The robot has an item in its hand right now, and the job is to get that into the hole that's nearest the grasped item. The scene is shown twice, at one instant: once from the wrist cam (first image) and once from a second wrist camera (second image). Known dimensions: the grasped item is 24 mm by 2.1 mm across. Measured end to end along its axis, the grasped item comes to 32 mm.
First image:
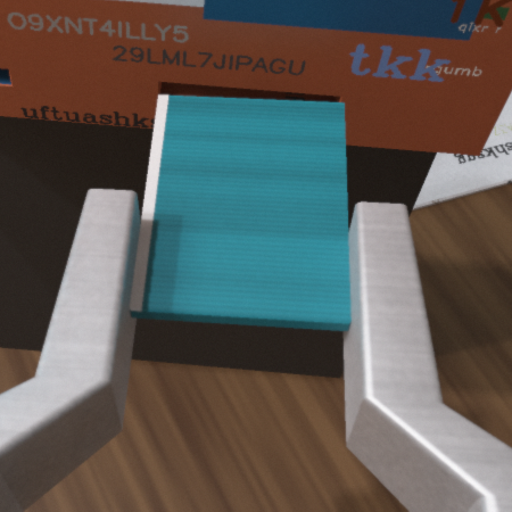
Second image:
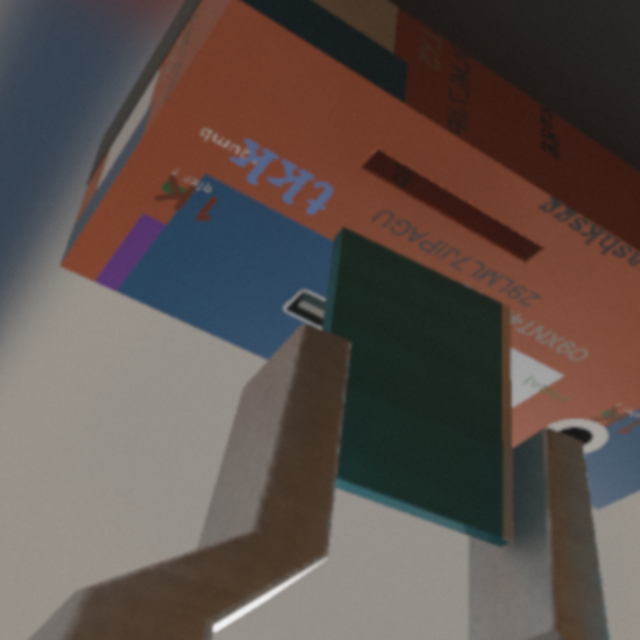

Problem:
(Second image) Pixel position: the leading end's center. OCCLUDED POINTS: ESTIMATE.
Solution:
(425, 271)
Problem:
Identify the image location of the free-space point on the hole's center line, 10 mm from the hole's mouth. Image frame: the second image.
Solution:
(453, 271)
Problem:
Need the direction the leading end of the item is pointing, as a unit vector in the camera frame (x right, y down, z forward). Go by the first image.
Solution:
[0.08, -0.81, 0.58]
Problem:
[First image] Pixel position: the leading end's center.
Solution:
(250, 103)
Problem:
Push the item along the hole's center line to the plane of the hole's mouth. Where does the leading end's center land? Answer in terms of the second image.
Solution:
(427, 235)
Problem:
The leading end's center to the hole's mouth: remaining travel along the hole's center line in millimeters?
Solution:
6.1 mm
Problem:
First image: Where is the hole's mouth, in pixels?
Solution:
(248, 97)
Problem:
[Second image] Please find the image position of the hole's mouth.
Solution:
(455, 208)
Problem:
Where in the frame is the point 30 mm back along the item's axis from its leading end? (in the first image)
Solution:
(239, 304)
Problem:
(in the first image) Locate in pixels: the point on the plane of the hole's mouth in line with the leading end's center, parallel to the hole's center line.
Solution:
(252, 69)
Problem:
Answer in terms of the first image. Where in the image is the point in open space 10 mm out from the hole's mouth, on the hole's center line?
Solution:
(246, 153)
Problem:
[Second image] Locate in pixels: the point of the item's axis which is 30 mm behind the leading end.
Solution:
(413, 493)
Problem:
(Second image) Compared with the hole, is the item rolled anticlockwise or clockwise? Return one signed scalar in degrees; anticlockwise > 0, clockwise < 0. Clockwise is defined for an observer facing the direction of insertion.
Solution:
+3
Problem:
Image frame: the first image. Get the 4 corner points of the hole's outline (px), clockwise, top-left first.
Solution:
(159, 82), (340, 97), (336, 112), (159, 97)
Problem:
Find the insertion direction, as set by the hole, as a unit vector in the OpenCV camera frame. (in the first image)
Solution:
[0.08, -0.81, 0.58]
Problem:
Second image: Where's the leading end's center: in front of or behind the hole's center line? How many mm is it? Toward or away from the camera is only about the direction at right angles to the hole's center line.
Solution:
behind, 4.5 mm
